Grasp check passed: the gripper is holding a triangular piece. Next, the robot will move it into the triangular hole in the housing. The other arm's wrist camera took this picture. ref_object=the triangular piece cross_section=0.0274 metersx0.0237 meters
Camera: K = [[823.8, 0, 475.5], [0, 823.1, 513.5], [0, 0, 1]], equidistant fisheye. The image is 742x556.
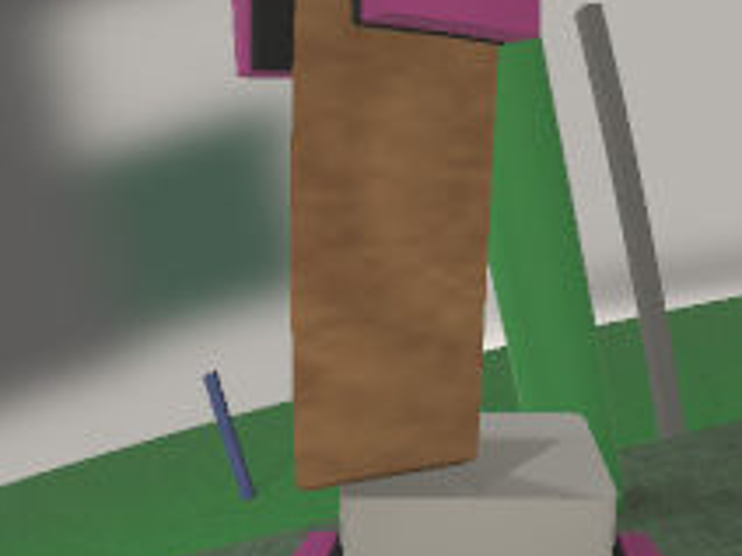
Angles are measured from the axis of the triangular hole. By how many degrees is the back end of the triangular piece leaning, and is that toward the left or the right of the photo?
2°, toward the right.
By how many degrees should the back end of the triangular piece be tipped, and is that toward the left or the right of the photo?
2°, toward the left.
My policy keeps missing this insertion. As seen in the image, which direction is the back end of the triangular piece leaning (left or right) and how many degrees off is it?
Right, 2 degrees
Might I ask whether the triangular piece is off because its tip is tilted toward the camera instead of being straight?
No
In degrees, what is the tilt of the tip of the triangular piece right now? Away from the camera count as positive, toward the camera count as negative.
+3°
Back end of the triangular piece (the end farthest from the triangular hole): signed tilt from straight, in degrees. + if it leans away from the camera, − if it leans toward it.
-3°
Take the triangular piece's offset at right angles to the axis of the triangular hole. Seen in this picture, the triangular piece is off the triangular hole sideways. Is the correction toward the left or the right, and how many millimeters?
Toward the right, 16.4 mm
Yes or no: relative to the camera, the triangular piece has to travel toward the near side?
No
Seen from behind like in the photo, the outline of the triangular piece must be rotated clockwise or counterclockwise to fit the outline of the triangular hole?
counterclockwise
